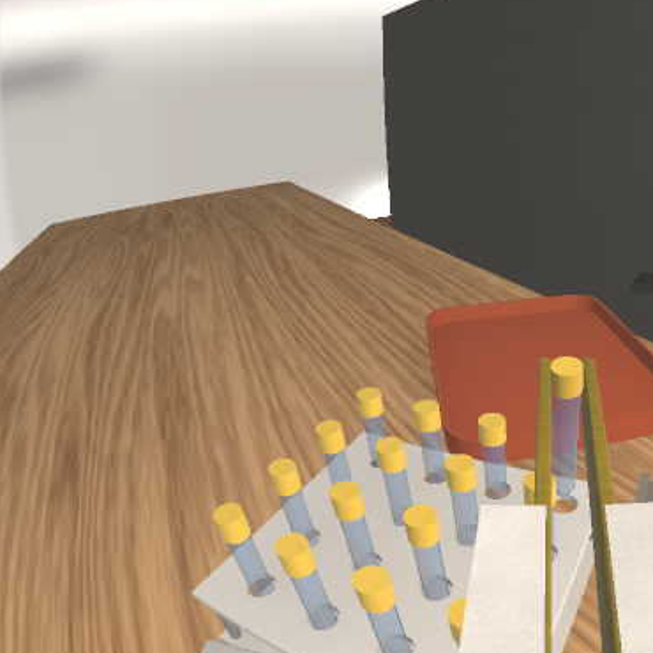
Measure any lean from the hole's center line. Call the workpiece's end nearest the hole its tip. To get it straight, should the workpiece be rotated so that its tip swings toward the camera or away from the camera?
Toward the camera

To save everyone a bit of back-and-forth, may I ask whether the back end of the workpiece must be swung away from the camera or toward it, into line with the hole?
Away

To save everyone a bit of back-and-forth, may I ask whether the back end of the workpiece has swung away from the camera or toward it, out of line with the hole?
Toward

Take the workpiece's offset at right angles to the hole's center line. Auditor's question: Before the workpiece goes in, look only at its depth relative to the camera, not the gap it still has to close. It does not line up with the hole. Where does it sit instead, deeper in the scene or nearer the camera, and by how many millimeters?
Nearer the camera, 4.4 mm
